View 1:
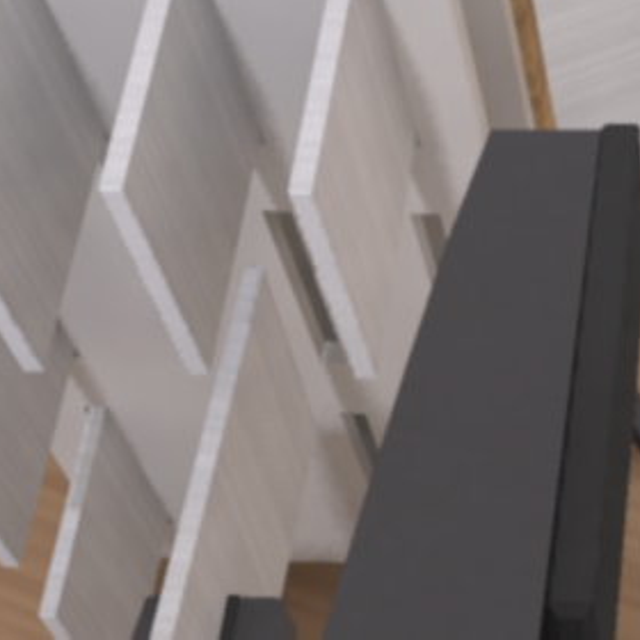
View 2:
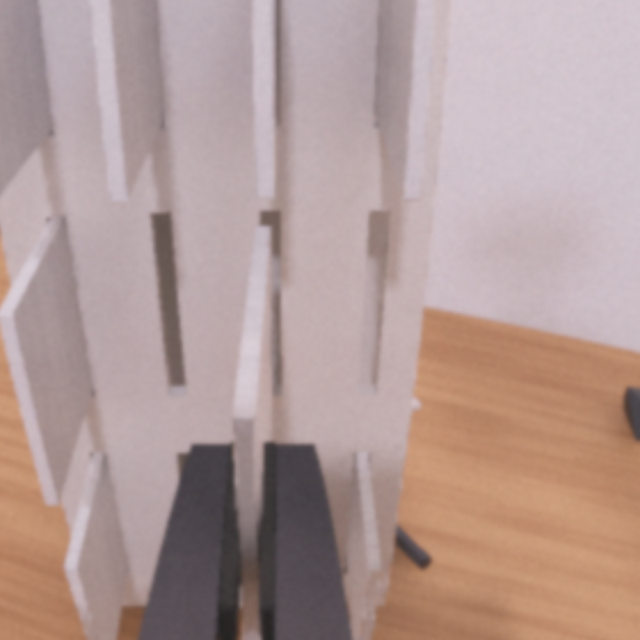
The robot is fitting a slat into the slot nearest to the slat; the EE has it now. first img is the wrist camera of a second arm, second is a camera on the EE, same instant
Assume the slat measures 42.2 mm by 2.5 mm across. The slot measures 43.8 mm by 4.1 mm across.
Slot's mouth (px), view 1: (306, 291)
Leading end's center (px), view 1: (283, 350)
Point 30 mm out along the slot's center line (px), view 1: (270, 480)
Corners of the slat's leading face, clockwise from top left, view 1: (245, 265), (264, 266), (317, 426), (301, 426)
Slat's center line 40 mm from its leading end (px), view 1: (222, 610)
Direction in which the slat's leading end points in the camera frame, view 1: [0.05, -0.76, 0.65]
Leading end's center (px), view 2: (264, 330)
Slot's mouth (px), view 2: (271, 309)
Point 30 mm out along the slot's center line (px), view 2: (269, 401)
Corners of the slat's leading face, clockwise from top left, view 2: (256, 226), (270, 226), (271, 421), (259, 421)
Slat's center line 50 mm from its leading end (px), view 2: (251, 509)
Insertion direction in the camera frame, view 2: [0.00, -0.62, 0.78]
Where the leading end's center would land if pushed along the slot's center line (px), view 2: (265, 301)
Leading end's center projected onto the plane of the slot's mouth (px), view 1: (296, 283)
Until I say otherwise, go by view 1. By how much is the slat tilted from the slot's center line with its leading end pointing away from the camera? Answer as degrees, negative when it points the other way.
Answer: 3.1
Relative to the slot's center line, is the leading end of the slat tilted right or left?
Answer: Right
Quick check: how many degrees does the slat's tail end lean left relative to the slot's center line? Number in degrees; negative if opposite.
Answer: 2.0
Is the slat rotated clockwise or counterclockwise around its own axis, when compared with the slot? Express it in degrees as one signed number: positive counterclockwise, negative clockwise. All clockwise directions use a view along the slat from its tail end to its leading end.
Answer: -0.2
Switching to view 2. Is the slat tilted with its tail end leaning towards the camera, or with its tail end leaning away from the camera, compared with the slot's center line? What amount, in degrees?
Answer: Towards, 3.5°
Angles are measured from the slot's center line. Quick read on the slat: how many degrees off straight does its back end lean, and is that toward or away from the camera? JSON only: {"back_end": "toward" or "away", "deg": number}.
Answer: {"back_end": "toward", "deg": 3.5}
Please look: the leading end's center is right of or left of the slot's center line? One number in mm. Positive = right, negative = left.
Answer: -1.2
